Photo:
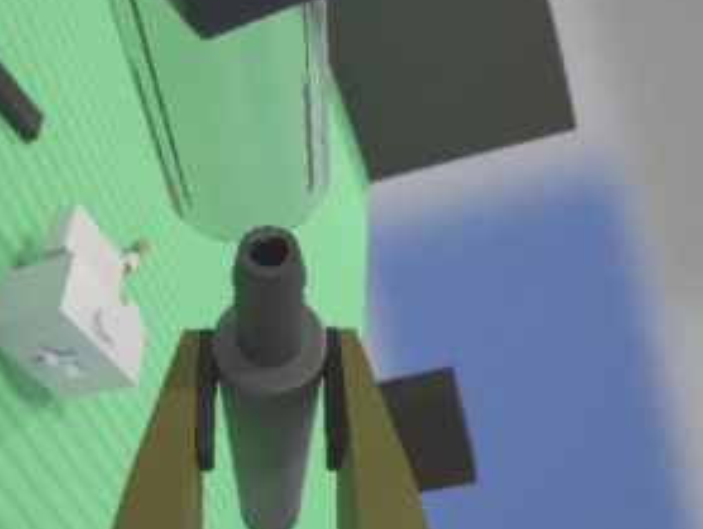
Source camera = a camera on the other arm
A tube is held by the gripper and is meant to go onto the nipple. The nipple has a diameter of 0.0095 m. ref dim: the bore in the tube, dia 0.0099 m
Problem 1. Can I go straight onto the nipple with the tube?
No. Swing the tube's rear end 4° to the right, pivoting on its leading end. Move the tube 1.8 mm to the right and 12.4 mm away from the viewer. Then guide it straight on.
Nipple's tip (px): [269, 250]
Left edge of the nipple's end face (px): [237, 251]
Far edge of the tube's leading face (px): [247, 120]
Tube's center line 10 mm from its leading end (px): [231, 78]
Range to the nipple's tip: 8.0 cm
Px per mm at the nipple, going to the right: 8.4
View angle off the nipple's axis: 35°
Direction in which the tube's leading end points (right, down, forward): [0.09, 0.54, 0.84]
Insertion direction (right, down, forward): [0.01, 0.56, 0.83]
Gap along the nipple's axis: 27.1 mm
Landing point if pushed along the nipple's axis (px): [255, 344]
